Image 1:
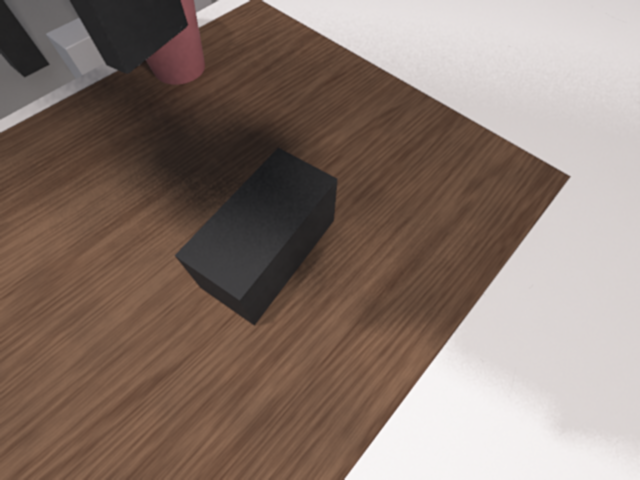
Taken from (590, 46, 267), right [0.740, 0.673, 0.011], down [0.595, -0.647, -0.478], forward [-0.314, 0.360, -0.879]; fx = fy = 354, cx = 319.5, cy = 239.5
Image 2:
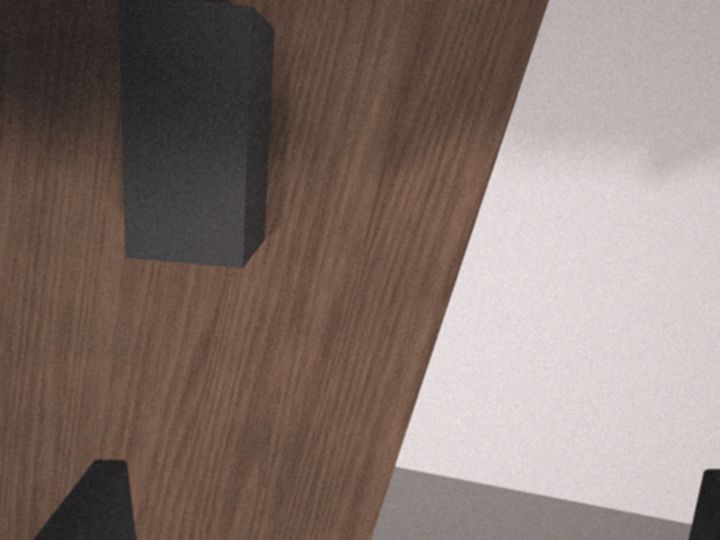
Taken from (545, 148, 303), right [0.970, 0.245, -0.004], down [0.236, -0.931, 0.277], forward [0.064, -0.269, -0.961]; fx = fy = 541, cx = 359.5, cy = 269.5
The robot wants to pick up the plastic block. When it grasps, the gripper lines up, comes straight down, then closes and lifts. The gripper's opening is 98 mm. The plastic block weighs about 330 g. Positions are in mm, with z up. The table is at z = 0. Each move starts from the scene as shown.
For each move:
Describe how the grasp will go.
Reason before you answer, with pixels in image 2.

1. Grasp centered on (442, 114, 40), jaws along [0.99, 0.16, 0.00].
Open fingertips: (29, 121) and (238, 141)
Their height above the table: 40 mm
Way in: a finger hits the plastic block at (230, 123).
Answer: A finger hits the plastic block on the way in.

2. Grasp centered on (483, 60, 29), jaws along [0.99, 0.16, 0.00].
Open fingertips: (111, 246) and (299, 263)
Their height above the table: 29 mm
Way in: clear.
The fingers overlap it by 30 mm from their tips.
Width at the pads: 54 mm
Once gripped, the pads press on it head-on.
Weight: about 330 g
Center of mass: (203, 137), 56 mm horizontally from the middle of where it's gripped
The pads can hold that.
Answer: It's held firmly, and lifts cleanly.

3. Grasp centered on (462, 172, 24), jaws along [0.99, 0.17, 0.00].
Open fingertips: (100, 10) and (307, 27)
Their height above the table: 24 mm
Way in: clear.
The fingers overlap it by 35 mm from their tips.
Width at the pads: 54 mm
Once gripped, the pads press on it head-on.
Weight: about 330 g
Center of mass: (203, 137), 54 mm horizontally from the middle of where it's gripped
The pads can hold that.
Answer: It's held firmly, and lifts cleanly.
